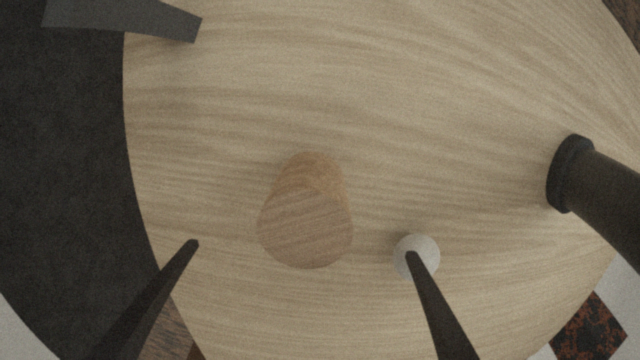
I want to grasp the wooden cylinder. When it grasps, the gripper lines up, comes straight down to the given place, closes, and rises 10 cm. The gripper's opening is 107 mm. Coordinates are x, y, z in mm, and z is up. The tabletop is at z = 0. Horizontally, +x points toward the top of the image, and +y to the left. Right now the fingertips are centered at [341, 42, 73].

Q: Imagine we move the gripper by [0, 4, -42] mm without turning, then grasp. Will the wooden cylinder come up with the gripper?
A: Yes.

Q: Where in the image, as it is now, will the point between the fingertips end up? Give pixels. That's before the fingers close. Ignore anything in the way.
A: [298, 208]
